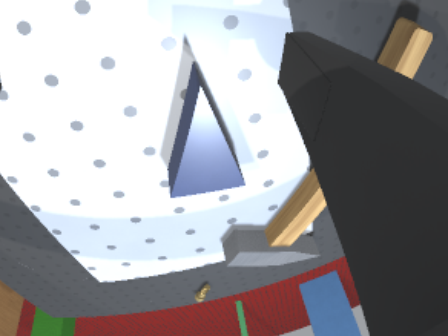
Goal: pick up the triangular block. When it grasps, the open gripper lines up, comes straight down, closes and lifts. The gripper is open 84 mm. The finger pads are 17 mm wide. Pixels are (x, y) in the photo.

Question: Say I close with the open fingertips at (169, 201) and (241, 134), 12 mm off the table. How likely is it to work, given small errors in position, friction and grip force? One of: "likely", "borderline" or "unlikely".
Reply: borderline
